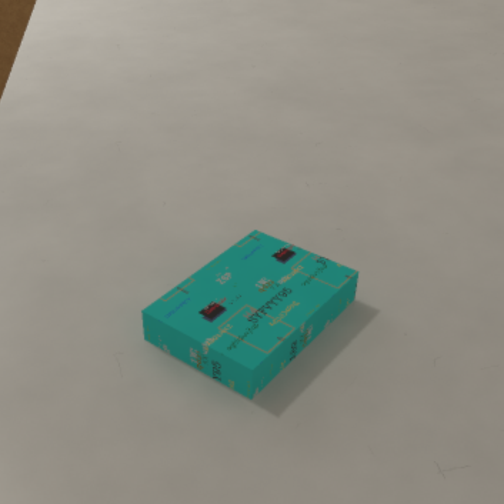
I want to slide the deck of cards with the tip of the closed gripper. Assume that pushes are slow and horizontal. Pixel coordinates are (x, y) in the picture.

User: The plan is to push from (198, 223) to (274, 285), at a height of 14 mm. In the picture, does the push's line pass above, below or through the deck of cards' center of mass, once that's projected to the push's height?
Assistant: Above it

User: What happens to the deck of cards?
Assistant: It slides, and turns clockwise by about 35° (seen from above).
